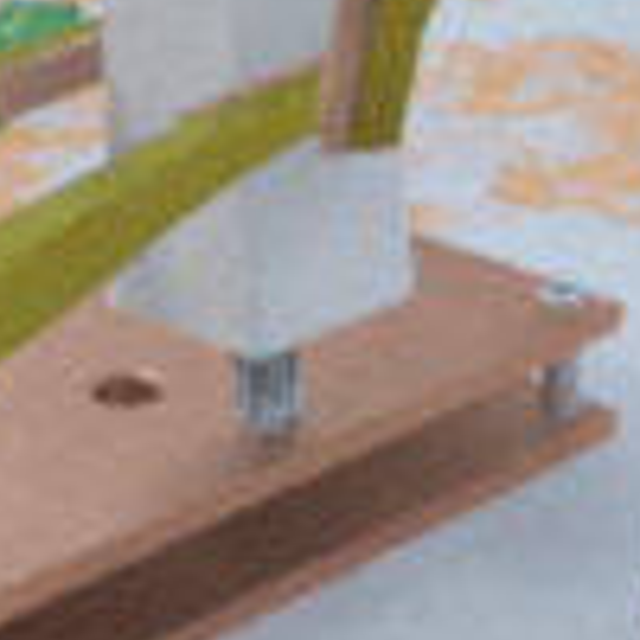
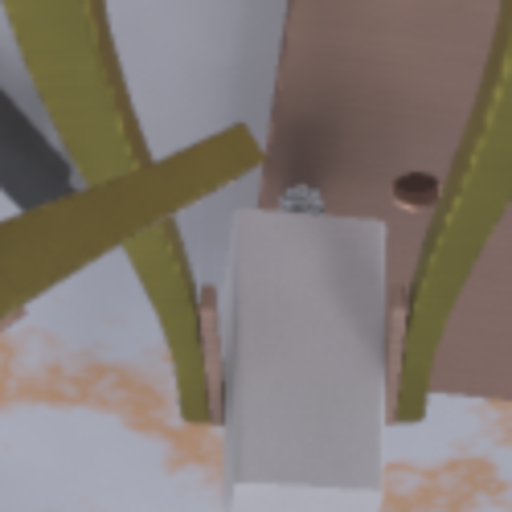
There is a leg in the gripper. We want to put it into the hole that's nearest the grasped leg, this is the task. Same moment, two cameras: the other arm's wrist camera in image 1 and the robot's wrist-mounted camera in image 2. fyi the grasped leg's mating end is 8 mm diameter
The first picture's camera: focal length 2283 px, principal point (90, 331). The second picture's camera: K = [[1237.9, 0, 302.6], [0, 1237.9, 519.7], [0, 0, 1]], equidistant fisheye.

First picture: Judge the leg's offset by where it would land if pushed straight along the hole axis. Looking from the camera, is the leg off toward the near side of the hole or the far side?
Near side

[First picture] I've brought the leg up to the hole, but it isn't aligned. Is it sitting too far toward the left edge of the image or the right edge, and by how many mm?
The right edge, 17.0 mm

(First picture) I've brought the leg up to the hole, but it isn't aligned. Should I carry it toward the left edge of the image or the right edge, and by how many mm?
The left edge, 17.0 mm

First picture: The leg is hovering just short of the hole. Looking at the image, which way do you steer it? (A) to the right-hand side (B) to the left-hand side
B
